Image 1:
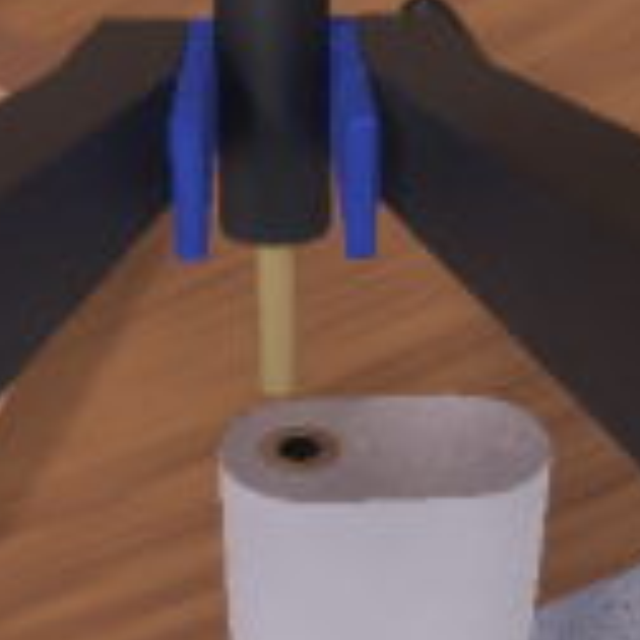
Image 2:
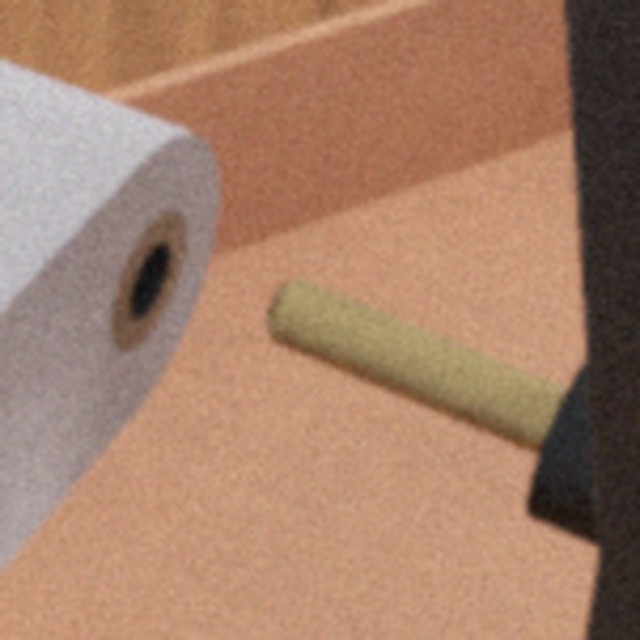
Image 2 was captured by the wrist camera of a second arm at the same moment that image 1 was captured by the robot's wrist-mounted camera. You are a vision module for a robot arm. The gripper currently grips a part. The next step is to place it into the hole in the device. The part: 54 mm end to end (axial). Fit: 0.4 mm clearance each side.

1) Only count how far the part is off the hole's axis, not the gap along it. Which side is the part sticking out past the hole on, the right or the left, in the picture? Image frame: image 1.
left
